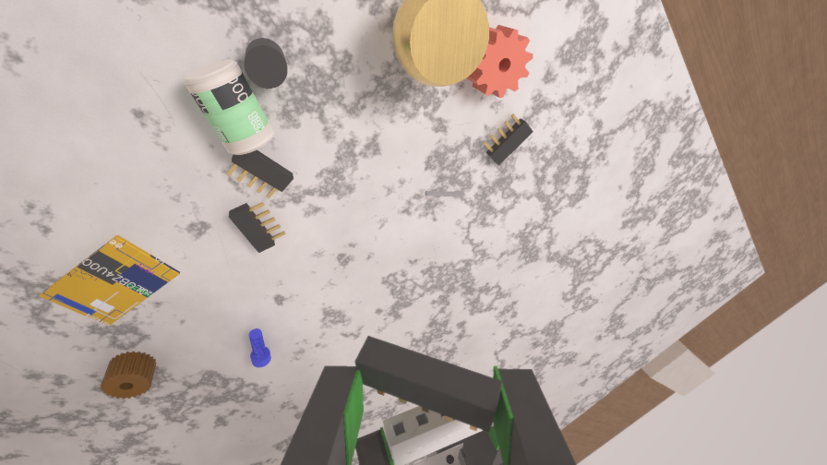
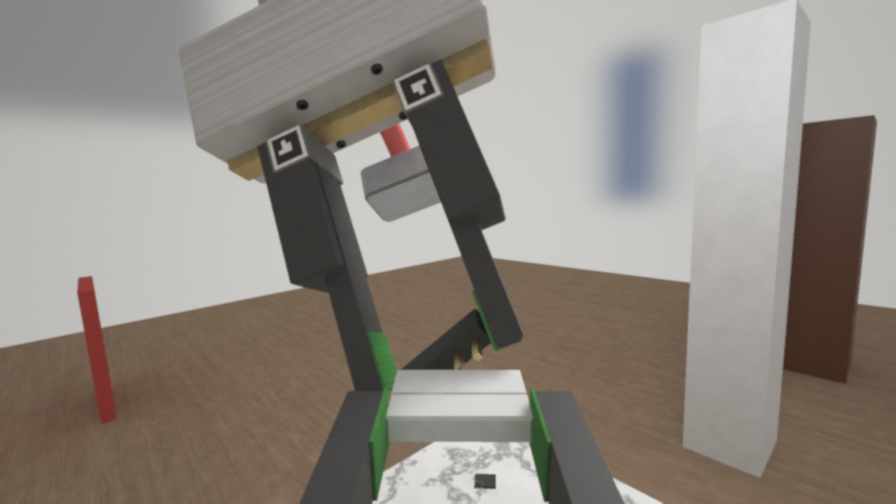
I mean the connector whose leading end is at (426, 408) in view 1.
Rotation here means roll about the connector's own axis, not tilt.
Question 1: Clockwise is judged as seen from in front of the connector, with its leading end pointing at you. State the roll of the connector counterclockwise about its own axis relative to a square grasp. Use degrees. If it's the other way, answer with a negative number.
19
